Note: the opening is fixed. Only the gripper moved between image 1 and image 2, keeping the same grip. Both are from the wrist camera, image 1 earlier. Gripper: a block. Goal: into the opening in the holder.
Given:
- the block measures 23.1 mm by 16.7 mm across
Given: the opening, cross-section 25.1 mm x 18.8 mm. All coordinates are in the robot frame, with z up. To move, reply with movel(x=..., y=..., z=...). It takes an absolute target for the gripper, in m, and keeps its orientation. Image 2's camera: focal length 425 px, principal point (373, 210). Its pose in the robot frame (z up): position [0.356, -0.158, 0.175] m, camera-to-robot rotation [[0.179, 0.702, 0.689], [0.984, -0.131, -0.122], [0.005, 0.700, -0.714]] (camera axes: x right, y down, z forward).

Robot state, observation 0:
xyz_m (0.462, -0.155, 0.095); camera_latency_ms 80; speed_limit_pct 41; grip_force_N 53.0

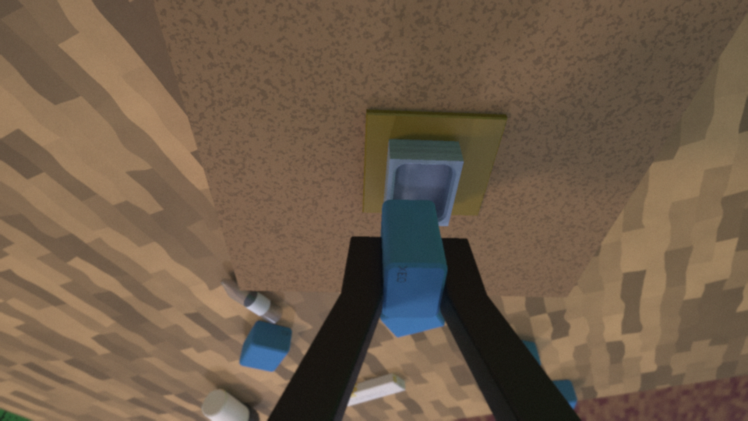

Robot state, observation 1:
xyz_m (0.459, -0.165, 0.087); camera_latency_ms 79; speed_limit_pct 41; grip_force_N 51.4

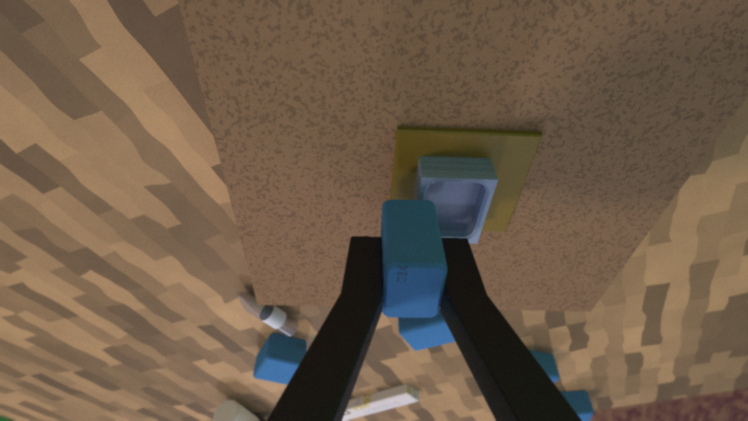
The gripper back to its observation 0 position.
movel(x=0.462, y=-0.155, z=0.095)
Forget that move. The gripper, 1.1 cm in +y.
movel(x=0.459, y=-0.154, z=0.087)
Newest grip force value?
51.4 N
